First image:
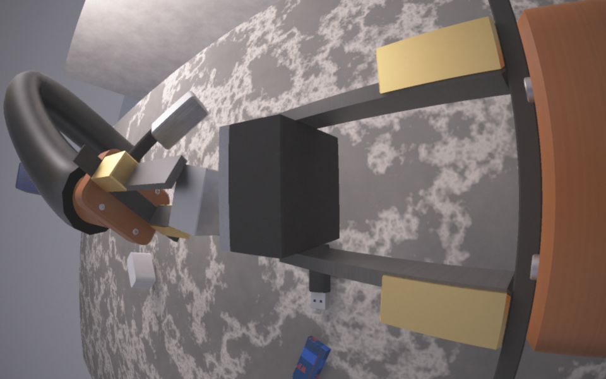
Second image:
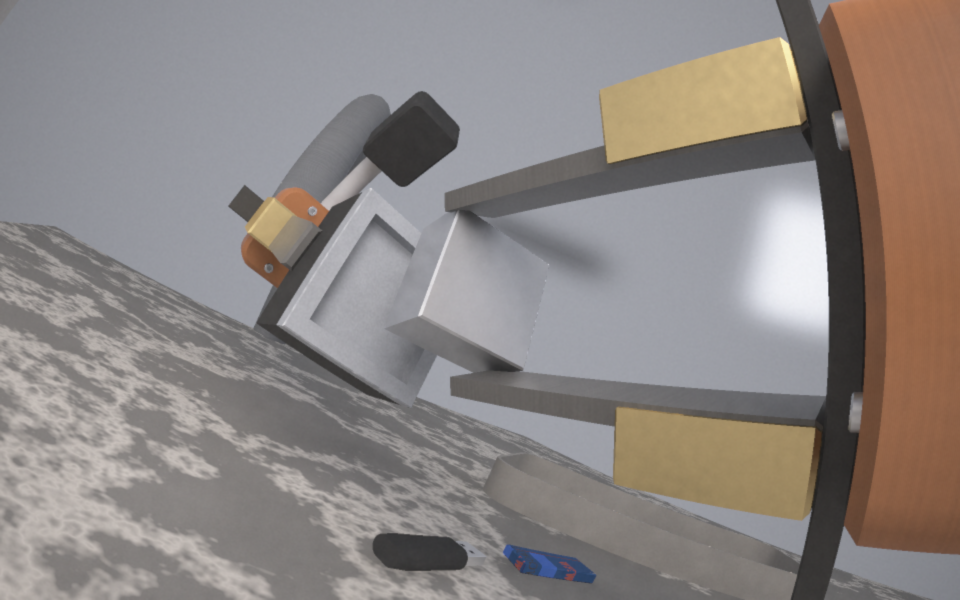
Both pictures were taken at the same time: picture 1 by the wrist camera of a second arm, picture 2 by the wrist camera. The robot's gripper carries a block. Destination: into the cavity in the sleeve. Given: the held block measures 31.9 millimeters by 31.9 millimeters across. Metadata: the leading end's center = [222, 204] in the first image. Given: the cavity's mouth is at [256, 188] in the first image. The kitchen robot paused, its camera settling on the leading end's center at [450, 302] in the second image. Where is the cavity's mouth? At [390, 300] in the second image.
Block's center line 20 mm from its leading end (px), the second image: [491, 287]

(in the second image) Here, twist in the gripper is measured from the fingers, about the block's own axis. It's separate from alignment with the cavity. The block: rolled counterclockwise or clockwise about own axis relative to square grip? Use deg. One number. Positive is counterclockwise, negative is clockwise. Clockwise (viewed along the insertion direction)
-29
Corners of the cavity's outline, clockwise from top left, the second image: [375, 213], [457, 285], [406, 384], [309, 319]
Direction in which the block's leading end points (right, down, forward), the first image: [0.89, 0.16, -0.42]

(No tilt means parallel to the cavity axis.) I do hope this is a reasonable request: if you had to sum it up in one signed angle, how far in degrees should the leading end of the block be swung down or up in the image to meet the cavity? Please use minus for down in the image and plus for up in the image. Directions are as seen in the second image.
+10°
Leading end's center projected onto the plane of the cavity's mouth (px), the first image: [251, 205]

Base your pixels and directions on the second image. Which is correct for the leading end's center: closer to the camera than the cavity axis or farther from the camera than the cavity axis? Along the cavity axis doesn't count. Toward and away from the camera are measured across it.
Farther

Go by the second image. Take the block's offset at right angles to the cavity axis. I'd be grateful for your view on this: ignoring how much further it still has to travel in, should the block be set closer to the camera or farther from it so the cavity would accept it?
closer

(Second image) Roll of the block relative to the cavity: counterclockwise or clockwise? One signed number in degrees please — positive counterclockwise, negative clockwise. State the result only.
6
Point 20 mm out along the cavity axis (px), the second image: [427, 298]
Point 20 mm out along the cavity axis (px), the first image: [226, 189]
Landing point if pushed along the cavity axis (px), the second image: [412, 303]
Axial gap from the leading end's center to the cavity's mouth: 19.4 mm
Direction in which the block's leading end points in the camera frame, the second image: [-0.57, 0.19, 0.80]

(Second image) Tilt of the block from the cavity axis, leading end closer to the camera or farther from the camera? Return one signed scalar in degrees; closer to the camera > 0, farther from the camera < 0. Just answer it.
-6

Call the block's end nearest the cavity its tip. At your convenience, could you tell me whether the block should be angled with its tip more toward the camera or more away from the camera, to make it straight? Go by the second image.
Toward
